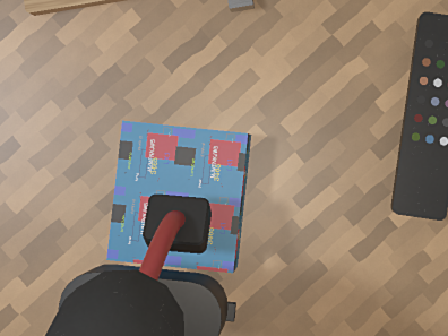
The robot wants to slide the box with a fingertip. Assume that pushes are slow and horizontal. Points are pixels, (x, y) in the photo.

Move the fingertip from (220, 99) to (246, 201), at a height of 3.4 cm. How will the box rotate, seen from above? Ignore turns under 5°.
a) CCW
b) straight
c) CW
c
